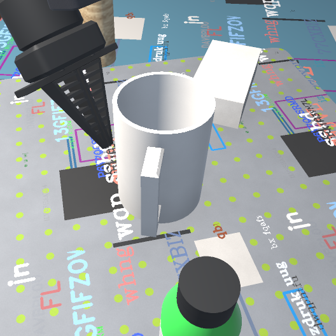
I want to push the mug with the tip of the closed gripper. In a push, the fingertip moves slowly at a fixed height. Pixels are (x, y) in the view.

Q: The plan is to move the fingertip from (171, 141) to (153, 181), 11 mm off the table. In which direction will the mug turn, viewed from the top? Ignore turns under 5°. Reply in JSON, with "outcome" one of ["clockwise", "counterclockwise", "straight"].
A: {"outcome": "counterclockwise"}
